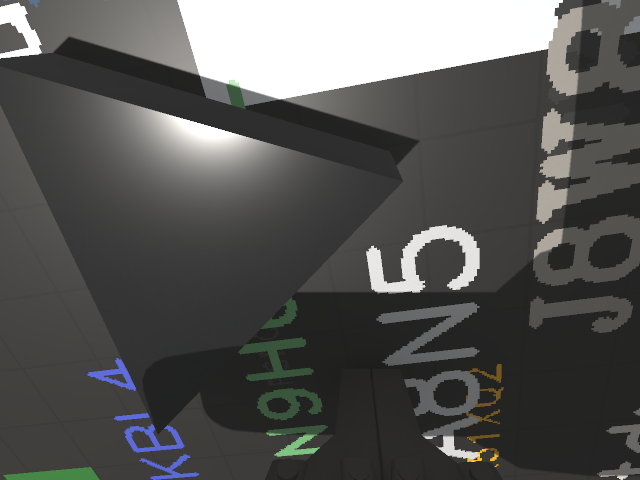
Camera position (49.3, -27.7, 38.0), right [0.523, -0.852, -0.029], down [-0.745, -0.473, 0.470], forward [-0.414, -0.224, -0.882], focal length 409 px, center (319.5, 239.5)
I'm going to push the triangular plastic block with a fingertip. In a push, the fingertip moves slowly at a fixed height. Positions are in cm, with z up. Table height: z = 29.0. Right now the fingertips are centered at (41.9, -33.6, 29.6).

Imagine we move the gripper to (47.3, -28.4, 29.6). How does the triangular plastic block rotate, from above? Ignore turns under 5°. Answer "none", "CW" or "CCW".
CCW

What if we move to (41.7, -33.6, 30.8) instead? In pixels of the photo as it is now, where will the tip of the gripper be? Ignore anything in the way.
(370, 432)

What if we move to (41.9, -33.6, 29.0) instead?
(368, 377)

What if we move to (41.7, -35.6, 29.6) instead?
(422, 419)

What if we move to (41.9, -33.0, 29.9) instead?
(352, 392)
